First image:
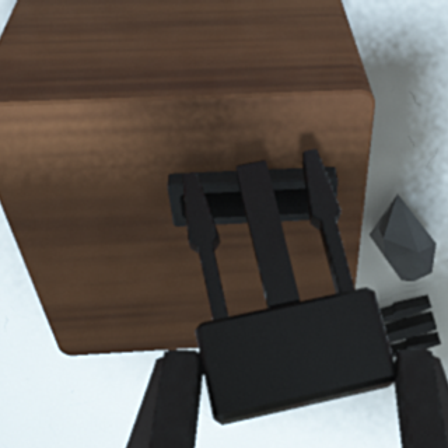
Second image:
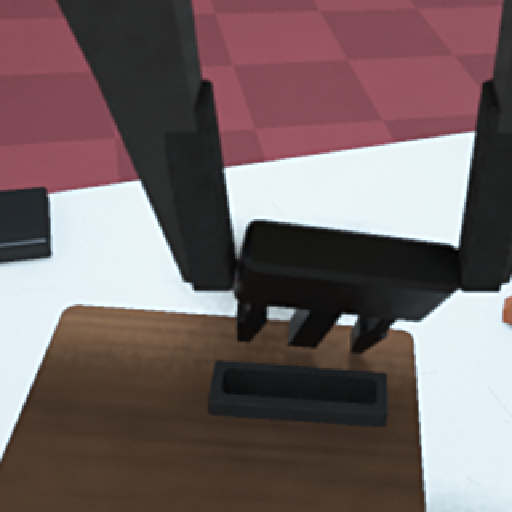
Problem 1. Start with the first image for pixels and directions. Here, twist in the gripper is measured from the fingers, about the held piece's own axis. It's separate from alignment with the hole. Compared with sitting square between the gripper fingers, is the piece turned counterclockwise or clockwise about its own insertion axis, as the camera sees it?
Clockwise
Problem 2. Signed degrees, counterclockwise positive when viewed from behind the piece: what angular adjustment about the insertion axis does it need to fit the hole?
-3.2
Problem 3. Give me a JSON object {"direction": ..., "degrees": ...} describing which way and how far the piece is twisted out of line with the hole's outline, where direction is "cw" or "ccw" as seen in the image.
{"direction": "ccw", "degrees": 3.2}
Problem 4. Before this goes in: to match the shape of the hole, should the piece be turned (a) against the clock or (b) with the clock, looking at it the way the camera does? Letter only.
b
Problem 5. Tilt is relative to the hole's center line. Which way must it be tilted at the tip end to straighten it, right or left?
right
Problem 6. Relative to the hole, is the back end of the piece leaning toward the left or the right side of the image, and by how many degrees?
Toward the right side, 8.1 degrees
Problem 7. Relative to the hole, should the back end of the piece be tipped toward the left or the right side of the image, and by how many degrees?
Toward the left side, 8.1 degrees
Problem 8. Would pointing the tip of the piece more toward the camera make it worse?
Yes
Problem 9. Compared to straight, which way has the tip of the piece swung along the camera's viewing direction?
Toward the camera
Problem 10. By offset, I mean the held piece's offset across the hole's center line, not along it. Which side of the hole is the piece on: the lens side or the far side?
the lens side
